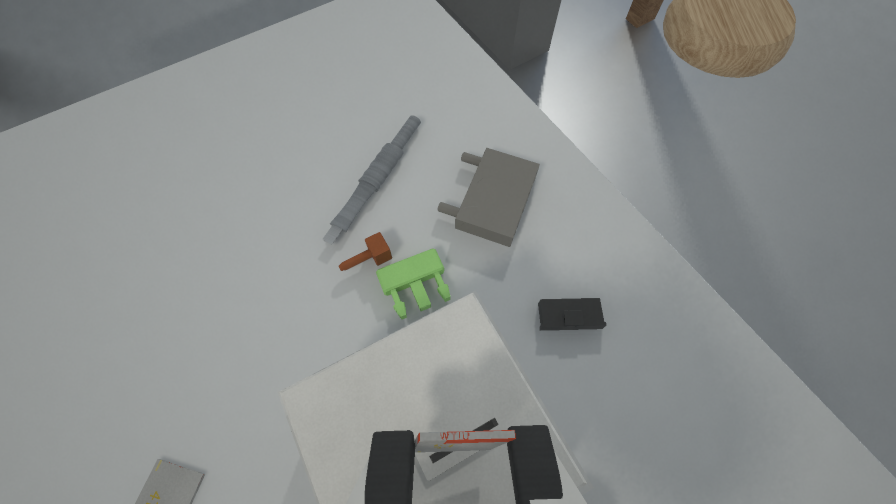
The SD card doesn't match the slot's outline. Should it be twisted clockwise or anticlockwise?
anticlockwise
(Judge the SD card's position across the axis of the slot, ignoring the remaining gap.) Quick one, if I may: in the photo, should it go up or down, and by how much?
Up, 2.4 mm
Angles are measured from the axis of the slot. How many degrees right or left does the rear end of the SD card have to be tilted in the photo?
7.1° left.
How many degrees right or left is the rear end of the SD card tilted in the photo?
7.1° right.
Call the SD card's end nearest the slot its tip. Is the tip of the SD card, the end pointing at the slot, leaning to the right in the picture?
No
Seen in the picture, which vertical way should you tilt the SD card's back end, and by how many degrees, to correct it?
Down, 3.7°
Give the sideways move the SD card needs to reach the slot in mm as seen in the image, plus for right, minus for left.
+4.4 mm
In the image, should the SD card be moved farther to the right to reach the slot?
Yes
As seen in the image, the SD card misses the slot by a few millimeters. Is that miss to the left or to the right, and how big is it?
To the left, 4.4 mm
